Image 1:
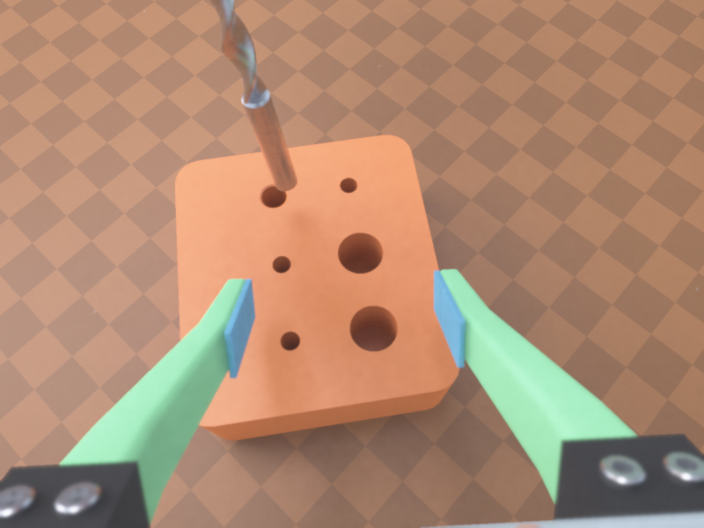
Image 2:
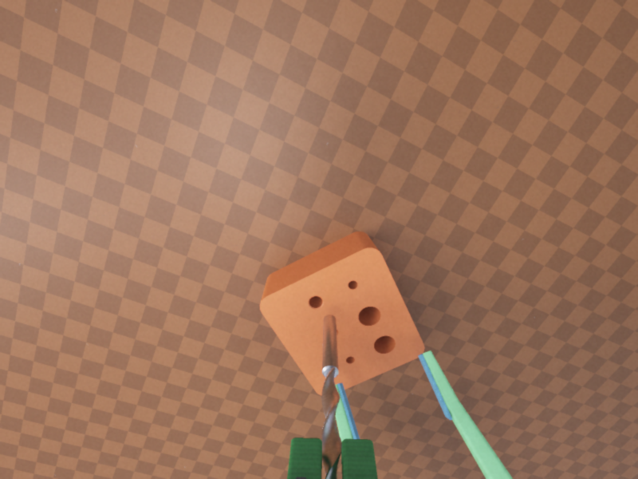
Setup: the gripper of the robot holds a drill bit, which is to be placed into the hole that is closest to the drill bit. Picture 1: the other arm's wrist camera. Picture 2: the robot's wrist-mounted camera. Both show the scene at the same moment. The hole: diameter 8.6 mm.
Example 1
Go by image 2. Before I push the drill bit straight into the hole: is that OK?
No. Tilt the drill bit's back end 5 degrees right, pivoting on its leading end. Move the drill bit 7.1 mm left and 2.6 mm to the near side. Then slide it straight in.
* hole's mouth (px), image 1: [273, 196]
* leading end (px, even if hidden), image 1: [286, 182]
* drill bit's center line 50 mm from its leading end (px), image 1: [243, 64]
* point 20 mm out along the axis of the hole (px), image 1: [264, 162]
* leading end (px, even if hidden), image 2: [329, 319]
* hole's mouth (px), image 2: [315, 302]
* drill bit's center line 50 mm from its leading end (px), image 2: [330, 393]
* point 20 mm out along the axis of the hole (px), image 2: [317, 322]
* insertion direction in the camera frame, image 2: [-0.05, -0.32, 0.95]
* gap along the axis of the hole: 15.0 mm
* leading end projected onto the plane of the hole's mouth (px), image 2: [327, 304]
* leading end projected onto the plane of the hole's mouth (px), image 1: [292, 206]
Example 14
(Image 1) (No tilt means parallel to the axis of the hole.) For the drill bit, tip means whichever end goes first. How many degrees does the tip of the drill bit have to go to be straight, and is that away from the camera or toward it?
3°, away from the camera
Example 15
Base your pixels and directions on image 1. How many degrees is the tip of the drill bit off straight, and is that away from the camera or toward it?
3°, toward the camera
